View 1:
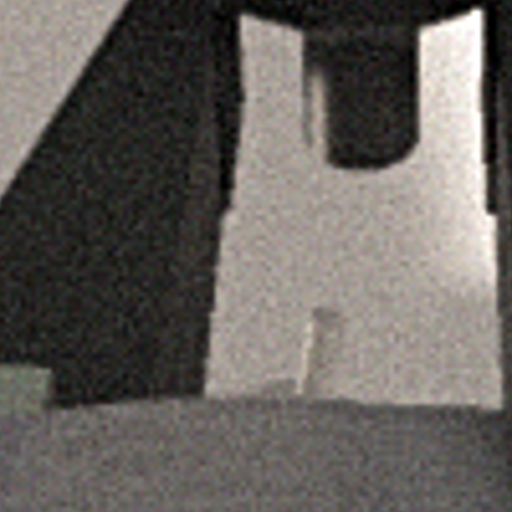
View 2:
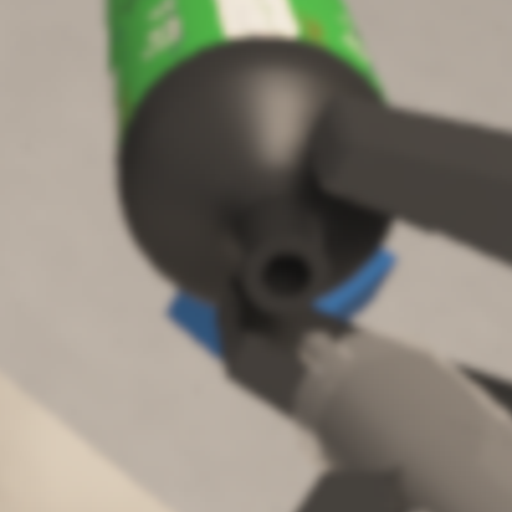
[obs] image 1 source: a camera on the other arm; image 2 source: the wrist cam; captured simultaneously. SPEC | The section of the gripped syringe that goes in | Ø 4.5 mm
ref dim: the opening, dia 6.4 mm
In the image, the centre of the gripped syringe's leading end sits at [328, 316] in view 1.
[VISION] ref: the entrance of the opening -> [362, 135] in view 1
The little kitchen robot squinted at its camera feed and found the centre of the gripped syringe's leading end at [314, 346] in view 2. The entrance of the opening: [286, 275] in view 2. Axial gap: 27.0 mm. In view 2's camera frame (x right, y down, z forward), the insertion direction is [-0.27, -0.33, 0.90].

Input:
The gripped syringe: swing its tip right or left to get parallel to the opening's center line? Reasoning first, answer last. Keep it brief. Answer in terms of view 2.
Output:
Tip at [314, 346]
30 mm back along its center line: [435, 470]
If it were straight, that would be at [355, 493]
The difference has a component of 83.3 px right
At about 10.21 px/mm, that's 83.3 / 10.21 = 8.2 mm
Its rear end leans asin(8.2 / 30) = 16° that way, so its tip points left
Answer: right

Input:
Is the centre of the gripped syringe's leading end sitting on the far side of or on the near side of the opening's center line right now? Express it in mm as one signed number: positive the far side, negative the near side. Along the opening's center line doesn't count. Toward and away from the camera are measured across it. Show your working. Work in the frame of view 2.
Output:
View 2: tip at [314, 346], opening at [286, 275]
View 1: tip at [328, 316], opening at [362, 135]
Let g be the gap along the axis, d the offset away from view 2's camera, and s the offset to the right in view 2
s ≈ 1.0 mm
In view 2 it looks 8.5 mm out along the axis: 0.46 g + 0.89 d = 8.5
In view 1 it looks 19.5 mm out along the axis: 0.77 g + 0.42 d + 0.47 s = 19.5
Solving: g = 27.2 mm, d = -4.5 mm
Answer: -4.5

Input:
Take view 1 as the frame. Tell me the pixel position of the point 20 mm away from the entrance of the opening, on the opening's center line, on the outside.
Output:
[365, 282]

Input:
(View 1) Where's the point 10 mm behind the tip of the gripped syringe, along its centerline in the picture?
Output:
[314, 391]

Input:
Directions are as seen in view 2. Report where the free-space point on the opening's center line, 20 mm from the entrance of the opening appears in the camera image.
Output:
[306, 351]

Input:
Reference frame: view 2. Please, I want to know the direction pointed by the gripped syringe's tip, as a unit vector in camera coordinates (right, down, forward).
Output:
[-0.53, -0.27, 0.81]

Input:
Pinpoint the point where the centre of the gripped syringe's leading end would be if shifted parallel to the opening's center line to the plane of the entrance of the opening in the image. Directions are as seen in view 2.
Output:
[286, 242]

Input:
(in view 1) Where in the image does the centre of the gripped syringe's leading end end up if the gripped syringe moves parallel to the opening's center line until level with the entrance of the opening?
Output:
[321, 121]
